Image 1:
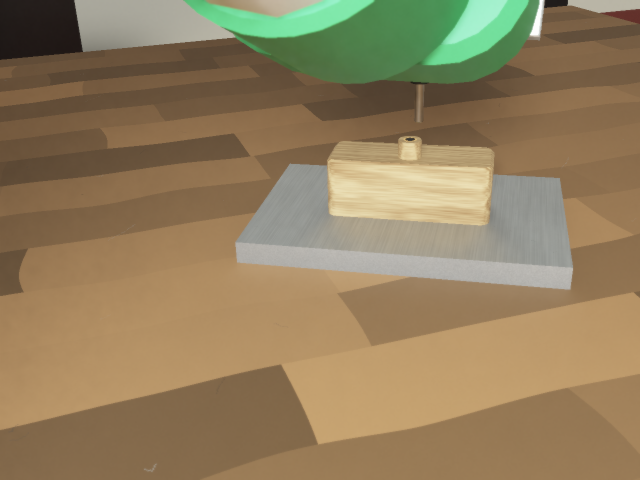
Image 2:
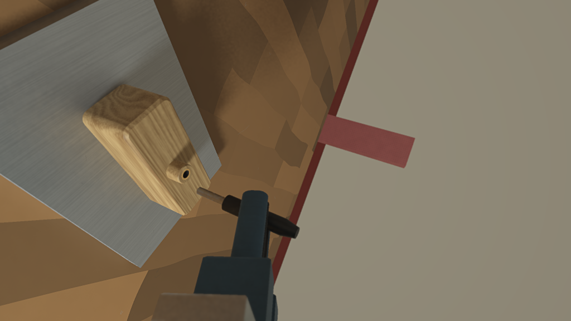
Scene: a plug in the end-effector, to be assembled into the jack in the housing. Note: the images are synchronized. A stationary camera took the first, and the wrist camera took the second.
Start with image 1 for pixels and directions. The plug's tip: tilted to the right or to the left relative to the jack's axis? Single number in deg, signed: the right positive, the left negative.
0
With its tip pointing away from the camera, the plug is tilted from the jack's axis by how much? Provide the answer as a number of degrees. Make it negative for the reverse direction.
0
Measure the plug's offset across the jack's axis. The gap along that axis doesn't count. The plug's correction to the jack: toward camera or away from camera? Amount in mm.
Away from camera, 4.2 mm.
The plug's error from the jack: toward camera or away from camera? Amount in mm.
Toward camera, 4.2 mm.
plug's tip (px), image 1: (418, 121)
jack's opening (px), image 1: (410, 139)
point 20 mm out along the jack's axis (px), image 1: (411, 96)
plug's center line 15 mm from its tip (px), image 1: (419, 88)
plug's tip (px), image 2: (198, 190)
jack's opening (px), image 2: (185, 174)
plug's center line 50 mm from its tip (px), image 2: (283, 227)
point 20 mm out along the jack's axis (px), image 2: (216, 187)
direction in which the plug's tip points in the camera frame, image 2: [-0.90, -0.31, 0.32]
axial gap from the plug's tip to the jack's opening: 9.6 mm
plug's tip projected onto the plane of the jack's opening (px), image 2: (184, 184)
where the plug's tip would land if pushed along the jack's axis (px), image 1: (418, 142)
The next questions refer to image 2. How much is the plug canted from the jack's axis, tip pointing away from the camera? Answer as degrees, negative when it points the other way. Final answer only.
0
